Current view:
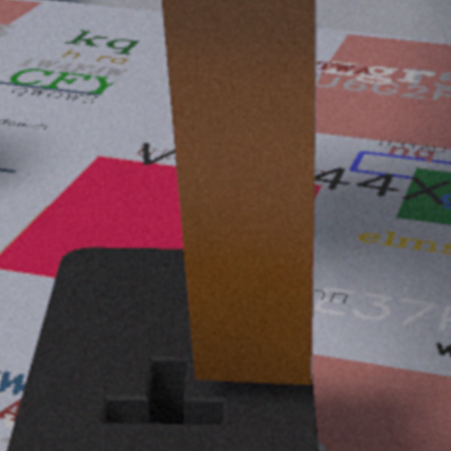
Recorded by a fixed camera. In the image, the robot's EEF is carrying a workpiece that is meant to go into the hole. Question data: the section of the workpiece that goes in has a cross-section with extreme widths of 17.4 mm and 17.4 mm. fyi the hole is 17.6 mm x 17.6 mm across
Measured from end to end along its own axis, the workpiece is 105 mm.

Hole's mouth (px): [167, 388]
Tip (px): [257, 337]
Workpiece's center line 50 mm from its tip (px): [248, 83]
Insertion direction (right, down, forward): [-0.02, 0.91, 0.42]
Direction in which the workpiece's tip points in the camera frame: [0.03, 0.72, 0.69]
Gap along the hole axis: 0.007 m
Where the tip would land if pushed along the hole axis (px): [256, 377]
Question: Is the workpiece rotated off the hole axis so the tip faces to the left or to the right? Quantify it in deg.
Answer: Right, 3°
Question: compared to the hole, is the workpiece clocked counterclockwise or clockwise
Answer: clockwise
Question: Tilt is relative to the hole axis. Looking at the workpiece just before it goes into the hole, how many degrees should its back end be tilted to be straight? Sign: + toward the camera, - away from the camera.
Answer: -19°
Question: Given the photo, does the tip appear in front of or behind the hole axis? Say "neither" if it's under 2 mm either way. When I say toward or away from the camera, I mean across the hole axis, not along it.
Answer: Behind
